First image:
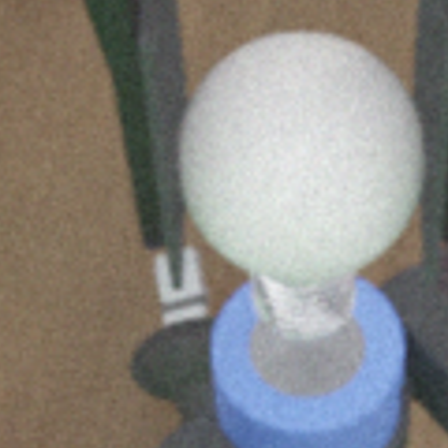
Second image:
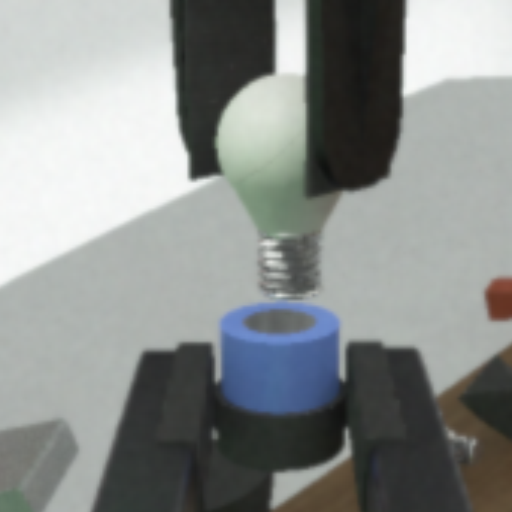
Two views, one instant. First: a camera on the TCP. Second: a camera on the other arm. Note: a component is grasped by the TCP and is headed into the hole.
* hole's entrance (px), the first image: (307, 346)
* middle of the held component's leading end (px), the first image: (304, 297)
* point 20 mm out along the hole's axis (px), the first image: (305, 250)
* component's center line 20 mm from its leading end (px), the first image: (302, 195)
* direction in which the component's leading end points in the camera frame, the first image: [0.00, 0.57, 0.82]
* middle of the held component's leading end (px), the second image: (290, 290)
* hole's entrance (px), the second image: (279, 321)
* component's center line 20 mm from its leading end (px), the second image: (289, 181)
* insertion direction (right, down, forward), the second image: [0.02, 0.90, 0.44]
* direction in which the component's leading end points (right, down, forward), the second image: [0.02, 0.90, 0.44]
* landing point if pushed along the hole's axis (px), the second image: (290, 315)
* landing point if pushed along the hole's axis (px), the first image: (305, 319)

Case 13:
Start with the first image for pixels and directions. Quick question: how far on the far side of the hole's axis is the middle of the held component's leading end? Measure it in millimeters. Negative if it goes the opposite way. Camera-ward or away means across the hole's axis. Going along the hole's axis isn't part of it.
4

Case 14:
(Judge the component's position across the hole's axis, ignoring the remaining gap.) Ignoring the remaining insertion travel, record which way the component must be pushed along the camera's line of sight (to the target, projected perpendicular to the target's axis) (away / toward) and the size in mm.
Toward, 4 mm
